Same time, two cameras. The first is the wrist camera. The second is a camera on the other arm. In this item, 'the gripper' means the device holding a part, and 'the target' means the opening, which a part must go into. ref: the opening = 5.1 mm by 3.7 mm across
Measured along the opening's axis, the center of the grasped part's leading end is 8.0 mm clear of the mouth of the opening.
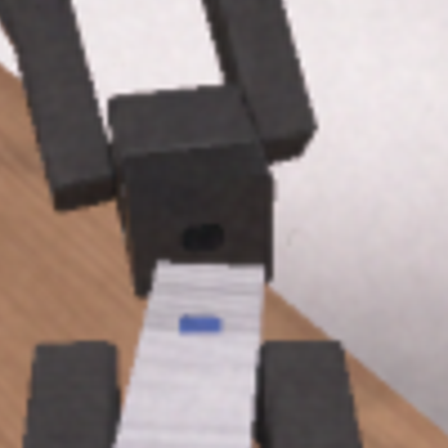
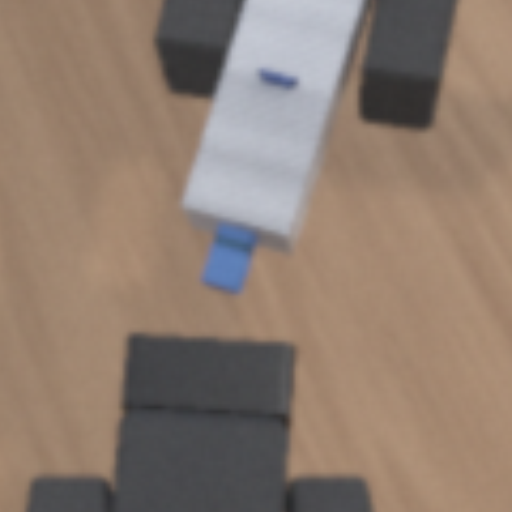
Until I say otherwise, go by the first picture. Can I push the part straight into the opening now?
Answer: Not yet. Tilt the part's rear end 11 degrees right and 12 degrees away from the camera, pivoting on its tip. Roll it 2 degrees counterclockwise, as seen from its rear end. Then push it straight in.
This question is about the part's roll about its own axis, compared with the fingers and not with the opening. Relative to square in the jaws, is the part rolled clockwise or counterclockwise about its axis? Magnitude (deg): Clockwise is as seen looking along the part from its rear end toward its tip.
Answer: Can't tell exactly from this view: probably between 16 degrees clockwise and 19 degrees counterclockwise. A closer look or another angle would help.
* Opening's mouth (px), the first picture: (203, 238)
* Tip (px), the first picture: (214, 276)
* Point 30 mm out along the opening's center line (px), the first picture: (251, 402)
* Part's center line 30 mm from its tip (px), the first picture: (192, 419)
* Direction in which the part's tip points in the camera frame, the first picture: [0.09, -0.53, 0.84]
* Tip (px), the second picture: (220, 288)
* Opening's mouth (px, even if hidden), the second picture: (214, 360)
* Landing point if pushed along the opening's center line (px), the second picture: (214, 360)
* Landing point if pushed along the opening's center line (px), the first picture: (202, 237)
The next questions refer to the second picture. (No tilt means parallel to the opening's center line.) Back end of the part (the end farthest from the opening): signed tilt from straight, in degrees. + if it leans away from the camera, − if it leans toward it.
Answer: -10°
